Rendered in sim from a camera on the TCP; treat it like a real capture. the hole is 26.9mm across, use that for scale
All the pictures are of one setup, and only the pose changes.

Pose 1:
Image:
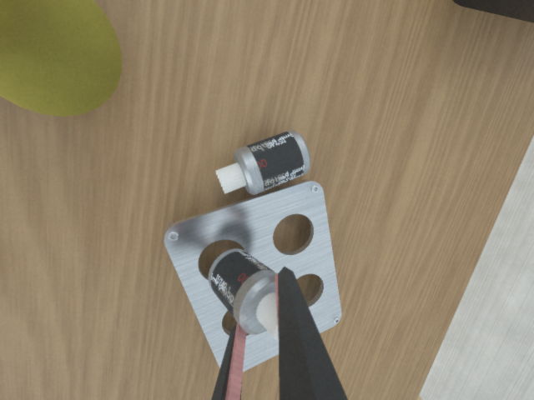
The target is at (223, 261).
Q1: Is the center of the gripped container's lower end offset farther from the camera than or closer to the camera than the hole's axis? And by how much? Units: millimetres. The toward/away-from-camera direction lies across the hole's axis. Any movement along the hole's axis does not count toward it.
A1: Farther, 3.1 mm

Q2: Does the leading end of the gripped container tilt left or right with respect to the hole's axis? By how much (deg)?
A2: Left, 19°

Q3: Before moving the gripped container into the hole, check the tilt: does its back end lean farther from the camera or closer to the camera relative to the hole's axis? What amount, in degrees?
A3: 0°

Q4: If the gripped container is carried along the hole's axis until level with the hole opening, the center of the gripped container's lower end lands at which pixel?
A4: (228, 265)

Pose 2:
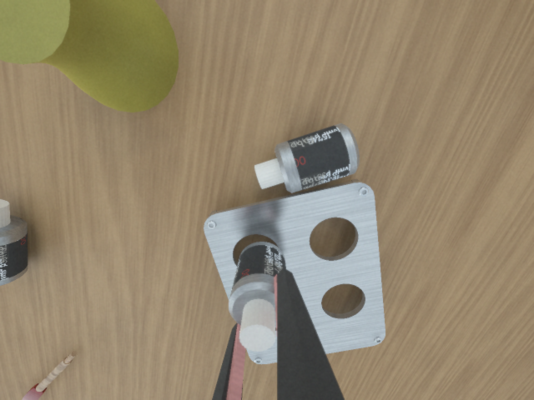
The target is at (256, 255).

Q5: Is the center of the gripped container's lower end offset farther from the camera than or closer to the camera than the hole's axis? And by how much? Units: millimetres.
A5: Farther, 2.3 mm

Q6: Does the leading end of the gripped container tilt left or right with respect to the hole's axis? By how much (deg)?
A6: Right, 1°

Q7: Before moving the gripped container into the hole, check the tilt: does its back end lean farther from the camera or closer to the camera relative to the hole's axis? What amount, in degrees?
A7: 0°

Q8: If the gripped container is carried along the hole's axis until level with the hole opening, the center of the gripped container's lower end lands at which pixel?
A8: (262, 259)

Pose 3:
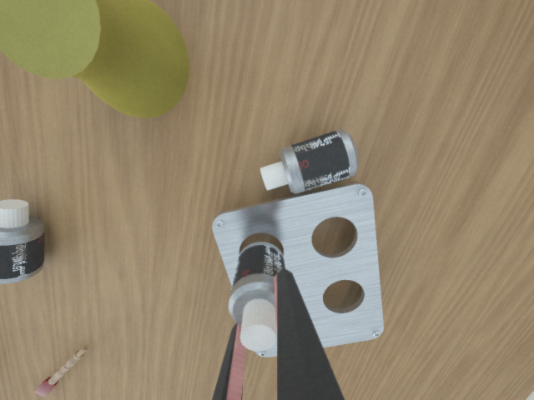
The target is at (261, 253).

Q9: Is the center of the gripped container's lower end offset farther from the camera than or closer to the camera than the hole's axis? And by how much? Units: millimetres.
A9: 0.0 mm

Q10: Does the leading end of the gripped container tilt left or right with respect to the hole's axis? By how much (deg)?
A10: 0°

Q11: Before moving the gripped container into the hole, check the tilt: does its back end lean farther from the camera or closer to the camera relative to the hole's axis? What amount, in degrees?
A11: 0°

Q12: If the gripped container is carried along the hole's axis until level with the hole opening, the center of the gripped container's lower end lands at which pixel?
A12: (261, 253)

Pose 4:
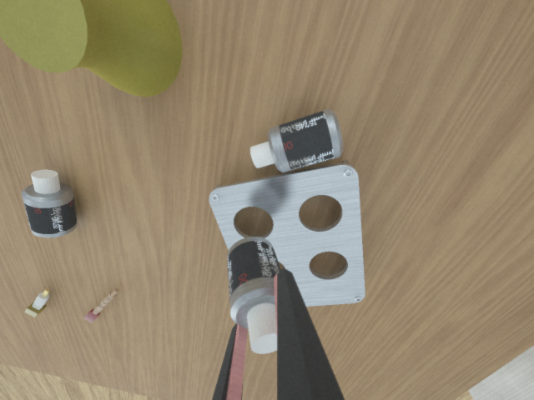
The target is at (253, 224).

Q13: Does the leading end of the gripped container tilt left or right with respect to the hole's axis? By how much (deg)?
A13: Left, 17°

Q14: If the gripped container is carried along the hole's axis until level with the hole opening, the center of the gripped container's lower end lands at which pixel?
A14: (257, 224)

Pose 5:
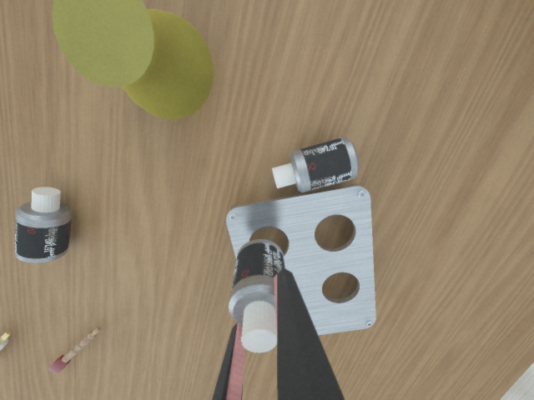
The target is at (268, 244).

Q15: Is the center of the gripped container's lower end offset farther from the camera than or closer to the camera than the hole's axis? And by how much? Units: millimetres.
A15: Closer, 5.0 mm

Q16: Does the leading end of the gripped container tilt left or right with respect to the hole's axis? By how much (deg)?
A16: Left, 2°

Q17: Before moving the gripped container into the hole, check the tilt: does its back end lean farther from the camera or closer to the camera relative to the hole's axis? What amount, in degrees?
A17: Farther, 5°

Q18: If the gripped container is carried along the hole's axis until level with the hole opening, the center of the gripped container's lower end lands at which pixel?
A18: (261, 237)

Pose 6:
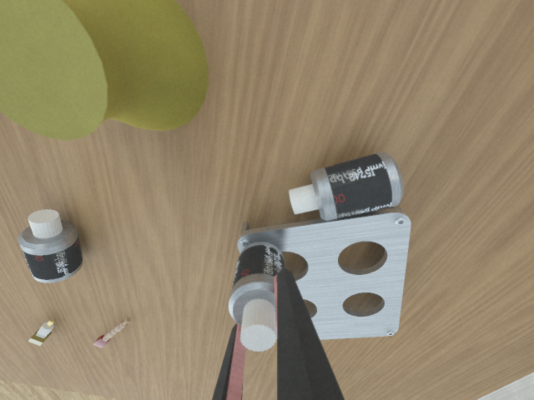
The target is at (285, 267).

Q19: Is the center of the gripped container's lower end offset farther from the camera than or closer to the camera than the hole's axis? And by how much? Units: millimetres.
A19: Closer, 9.8 mm

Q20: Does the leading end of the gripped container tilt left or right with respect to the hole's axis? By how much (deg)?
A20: Left, 4°

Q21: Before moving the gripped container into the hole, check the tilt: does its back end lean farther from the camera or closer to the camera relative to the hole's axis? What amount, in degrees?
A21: Closer, 13°

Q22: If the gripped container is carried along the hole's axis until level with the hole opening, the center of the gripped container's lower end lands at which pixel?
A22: (261, 254)

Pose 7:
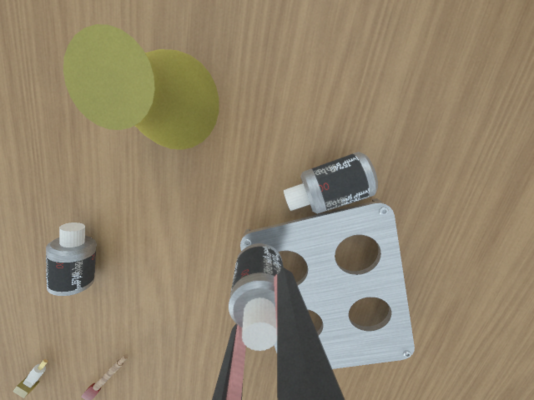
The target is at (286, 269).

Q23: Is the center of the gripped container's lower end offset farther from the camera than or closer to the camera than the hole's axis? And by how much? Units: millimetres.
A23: Closer, 10.7 mm

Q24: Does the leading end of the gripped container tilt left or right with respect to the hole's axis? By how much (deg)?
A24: Left, 7°

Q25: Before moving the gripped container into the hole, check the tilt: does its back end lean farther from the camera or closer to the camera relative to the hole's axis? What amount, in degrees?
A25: 0°

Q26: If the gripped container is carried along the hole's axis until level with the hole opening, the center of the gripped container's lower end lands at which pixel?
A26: (261, 251)

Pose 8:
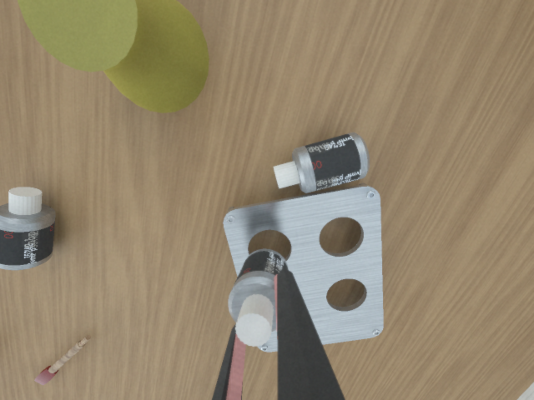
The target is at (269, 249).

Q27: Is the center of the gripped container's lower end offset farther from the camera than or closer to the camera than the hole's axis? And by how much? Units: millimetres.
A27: Farther, 5.7 mm

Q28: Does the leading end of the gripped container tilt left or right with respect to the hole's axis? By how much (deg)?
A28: Right, 5°

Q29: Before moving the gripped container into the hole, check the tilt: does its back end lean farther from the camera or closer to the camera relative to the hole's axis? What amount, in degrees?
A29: Closer, 11°

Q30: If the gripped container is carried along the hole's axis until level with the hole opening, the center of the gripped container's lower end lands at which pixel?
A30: (266, 257)
